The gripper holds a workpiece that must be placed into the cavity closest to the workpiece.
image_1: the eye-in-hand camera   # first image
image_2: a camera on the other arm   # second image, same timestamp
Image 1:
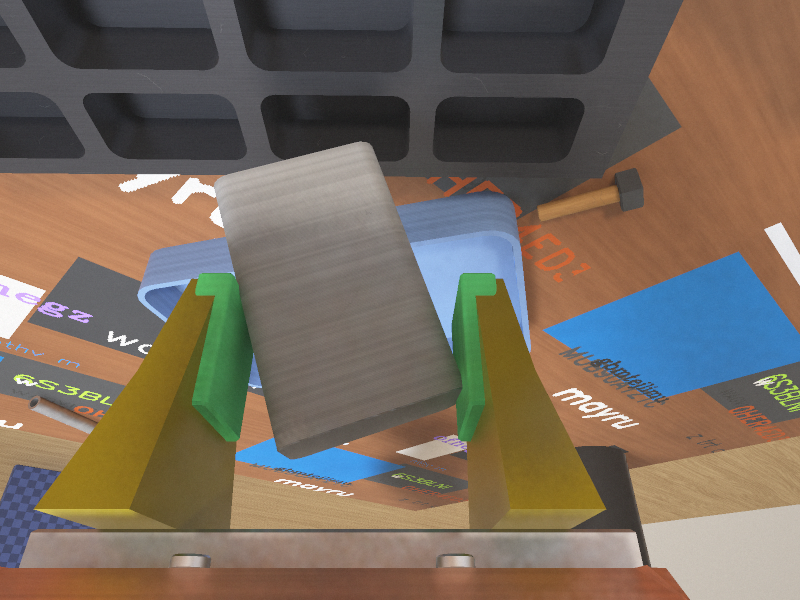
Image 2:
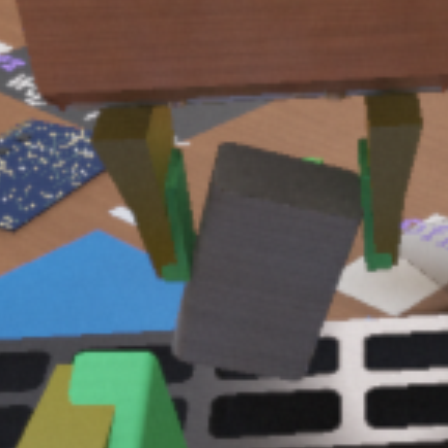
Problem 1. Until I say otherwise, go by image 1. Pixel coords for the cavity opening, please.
(337, 130)

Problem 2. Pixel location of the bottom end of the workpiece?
(299, 184)

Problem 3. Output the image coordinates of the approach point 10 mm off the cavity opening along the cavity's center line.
(335, 157)

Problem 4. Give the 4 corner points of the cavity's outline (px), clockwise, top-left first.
(256, 94), (410, 96), (408, 161), (273, 160)

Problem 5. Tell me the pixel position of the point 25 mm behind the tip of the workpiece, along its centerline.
(329, 279)

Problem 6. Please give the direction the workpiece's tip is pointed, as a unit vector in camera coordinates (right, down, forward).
[-0.32, -0.88, 0.35]

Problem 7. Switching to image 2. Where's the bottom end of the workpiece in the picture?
(241, 346)

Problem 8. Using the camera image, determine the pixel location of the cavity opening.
(275, 412)

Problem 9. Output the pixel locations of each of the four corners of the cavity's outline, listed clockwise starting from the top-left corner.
(211, 394), (341, 387), (342, 432), (206, 439)

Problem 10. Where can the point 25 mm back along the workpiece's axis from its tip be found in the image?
(261, 278)

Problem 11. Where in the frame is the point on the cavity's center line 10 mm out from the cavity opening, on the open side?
(272, 384)

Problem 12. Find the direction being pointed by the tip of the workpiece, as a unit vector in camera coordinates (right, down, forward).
[-0.32, 0.65, 0.70]

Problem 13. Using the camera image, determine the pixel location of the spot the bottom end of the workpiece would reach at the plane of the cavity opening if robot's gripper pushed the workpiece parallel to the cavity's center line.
(249, 409)

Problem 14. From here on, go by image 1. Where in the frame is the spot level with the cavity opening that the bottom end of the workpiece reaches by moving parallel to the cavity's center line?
(308, 122)

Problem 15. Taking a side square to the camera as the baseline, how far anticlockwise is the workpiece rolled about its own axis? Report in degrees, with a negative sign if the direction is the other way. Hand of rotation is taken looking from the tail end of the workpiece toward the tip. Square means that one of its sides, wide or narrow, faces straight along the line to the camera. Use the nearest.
-2

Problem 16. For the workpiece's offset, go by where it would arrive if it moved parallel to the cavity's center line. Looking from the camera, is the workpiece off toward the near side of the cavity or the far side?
Near side

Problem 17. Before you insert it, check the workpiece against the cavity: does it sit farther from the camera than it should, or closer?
Closer

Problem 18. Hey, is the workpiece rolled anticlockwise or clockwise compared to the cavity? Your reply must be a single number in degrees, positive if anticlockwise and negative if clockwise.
1

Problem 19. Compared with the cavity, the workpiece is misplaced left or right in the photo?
Left

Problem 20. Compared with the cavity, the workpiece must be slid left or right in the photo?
Right

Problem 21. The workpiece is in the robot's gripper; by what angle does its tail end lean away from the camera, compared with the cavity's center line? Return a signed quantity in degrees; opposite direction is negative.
6

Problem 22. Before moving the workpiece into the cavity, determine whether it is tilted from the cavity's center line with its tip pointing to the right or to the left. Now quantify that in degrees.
20° left

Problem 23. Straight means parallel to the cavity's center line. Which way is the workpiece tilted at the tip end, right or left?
Left
